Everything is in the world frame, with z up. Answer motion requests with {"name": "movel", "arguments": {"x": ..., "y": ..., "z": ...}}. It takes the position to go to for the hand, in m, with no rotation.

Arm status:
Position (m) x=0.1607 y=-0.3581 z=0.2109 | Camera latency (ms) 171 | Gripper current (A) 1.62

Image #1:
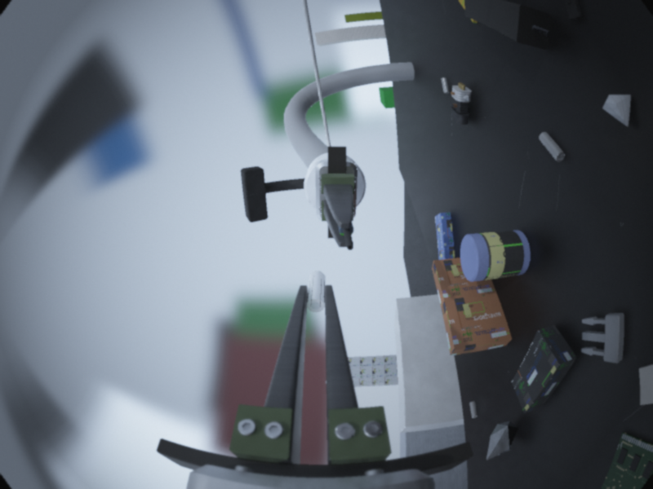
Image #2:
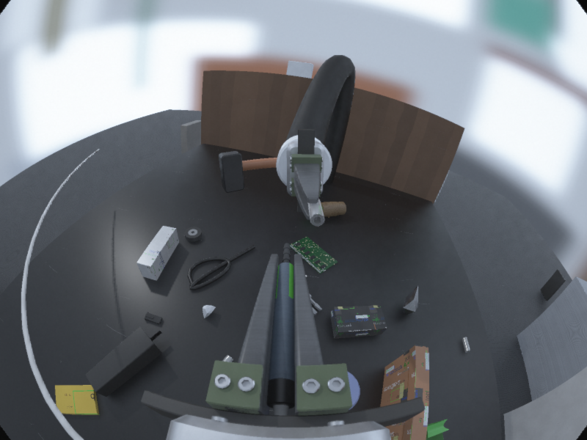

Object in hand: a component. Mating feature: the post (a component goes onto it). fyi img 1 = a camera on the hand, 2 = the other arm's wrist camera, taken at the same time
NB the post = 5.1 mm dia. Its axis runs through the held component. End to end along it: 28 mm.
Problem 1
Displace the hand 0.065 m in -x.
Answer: {"name": "movel", "arguments": {"x": 0.0957, "y": -0.3581, "z": 0.2109}}
